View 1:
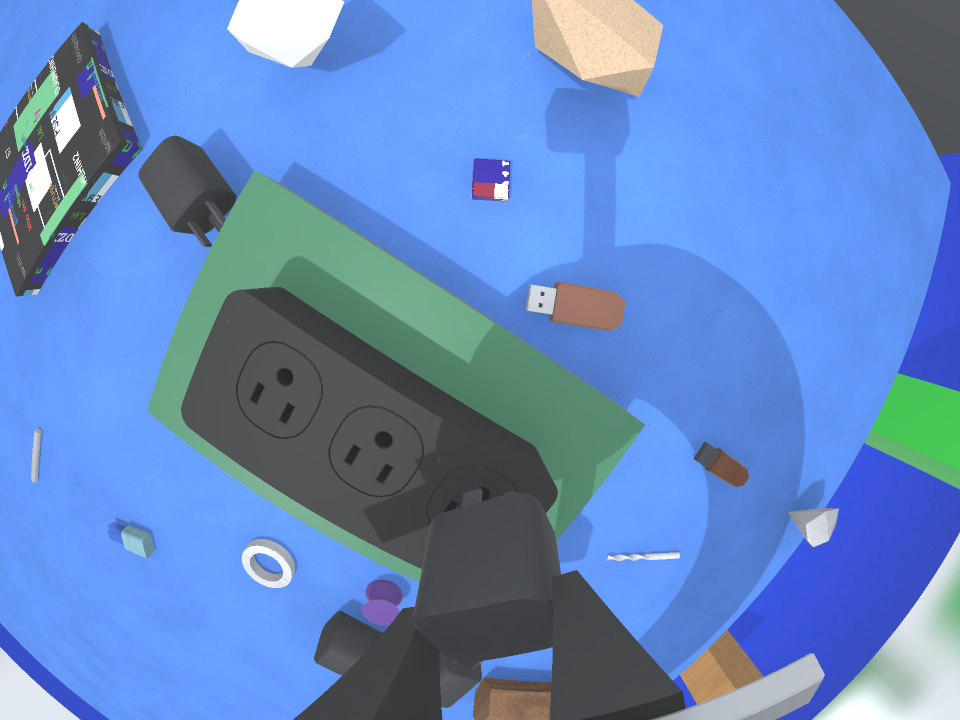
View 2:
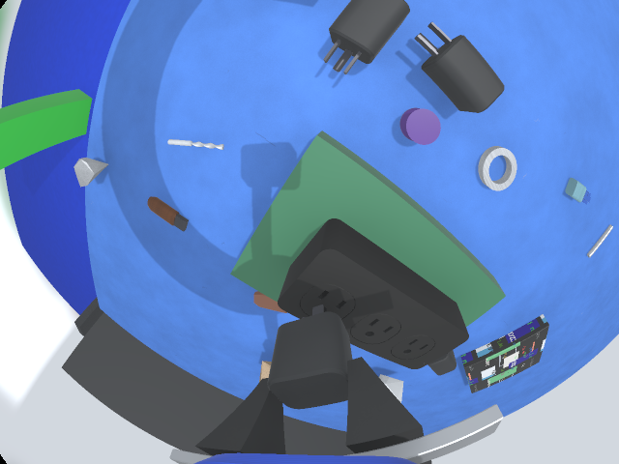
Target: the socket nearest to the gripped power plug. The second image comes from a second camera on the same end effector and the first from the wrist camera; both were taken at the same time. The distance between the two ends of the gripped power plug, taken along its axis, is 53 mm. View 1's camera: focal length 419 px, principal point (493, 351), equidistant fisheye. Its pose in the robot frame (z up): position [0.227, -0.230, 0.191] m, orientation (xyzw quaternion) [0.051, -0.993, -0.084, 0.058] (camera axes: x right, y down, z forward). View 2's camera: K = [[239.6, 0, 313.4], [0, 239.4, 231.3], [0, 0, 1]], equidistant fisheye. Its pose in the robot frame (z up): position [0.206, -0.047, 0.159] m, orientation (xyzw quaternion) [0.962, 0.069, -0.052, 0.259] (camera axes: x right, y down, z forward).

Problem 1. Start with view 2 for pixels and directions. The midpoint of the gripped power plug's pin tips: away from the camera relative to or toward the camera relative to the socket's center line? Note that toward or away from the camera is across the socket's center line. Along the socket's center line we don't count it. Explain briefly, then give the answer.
View 2: tip at (314, 316), socket at (327, 304)
View 1: tip at (494, 500), socket at (472, 507)
Let g be the gap along the axis, d the offset away from view 2's camera, and s the offset to the right in view 2
s ≈ -6.5 mm
In view 2 it looks 8.0 mm out along the axis: 0.73 g + 0.68 d + 0.02 s = 8.0
In view 1 it looks -1.4 mm out along the axis: 0.52 g - 0.84 d - 0.14 s = -1.4
Solving: g = 5.4 mm, d = 6.1 mm
Answer: away
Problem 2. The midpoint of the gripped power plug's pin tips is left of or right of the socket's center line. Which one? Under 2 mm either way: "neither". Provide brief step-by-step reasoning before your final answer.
Tip at (314, 316), socket at (327, 304)
Gap along the axis ≈ 5.4 mm
Pushed straight in, it lands at (315, 310)
Its miss has a component of 10.9 px left
Scale that way ≈ 1.67 px/mm
Offset = 10.9 / 1.67 = 6.5 mm
Answer: left
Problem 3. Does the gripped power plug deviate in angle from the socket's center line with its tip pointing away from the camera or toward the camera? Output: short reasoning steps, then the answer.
If it were straight, the gripped power plug would be seen about 50° from end-on
It's seen about 40° from end-on
Its rear end leans 50 - 40 = 10° toward the camera, so its tip points away from the camera
Answer: away
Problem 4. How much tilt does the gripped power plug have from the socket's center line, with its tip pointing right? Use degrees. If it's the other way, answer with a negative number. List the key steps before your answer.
Tip at (314, 316)
50 mm back along its center line: (312, 387)
If it were straight, that would be at (299, 394)
The difference has a component of 11.7 px right
At about 2.24 px/mm, that's 11.7 / 2.24 = 5.2 mm
Its rear end leans asin(5.2 / 50) = 6° that way, so its tip points left
Answer: -6
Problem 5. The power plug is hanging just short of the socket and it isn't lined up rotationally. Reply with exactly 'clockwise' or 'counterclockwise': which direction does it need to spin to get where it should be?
counterclockwise
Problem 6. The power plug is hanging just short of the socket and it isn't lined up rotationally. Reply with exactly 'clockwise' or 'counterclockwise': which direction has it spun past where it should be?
clockwise
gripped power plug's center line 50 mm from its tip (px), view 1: (491, 624)
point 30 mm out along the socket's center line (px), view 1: (479, 558)
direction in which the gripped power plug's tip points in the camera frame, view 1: [0.01, -0.34, 0.94]
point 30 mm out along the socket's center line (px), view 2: (321, 347)
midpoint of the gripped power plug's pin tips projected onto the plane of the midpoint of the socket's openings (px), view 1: (492, 493)
